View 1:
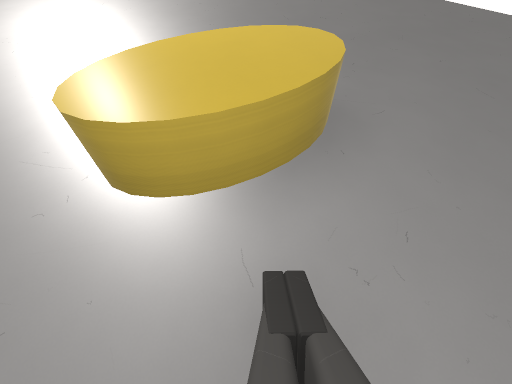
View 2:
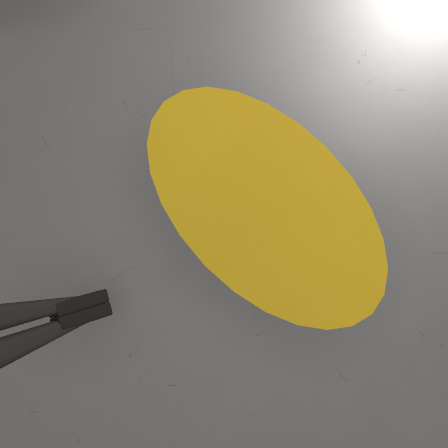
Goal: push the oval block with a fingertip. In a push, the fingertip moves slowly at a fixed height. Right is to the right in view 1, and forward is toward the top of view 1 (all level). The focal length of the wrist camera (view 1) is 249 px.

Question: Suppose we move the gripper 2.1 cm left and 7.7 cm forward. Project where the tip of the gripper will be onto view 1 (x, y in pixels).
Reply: (234, 146)

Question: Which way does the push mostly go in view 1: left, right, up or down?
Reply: up

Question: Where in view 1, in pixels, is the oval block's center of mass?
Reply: (223, 101)

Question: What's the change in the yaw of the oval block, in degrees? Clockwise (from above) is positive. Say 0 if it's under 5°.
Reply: 0

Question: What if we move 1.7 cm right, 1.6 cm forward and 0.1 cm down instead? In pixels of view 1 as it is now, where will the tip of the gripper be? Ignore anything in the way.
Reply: (324, 251)

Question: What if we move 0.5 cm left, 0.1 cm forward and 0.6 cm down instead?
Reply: (268, 292)

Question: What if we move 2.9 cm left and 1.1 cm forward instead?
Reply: (203, 262)
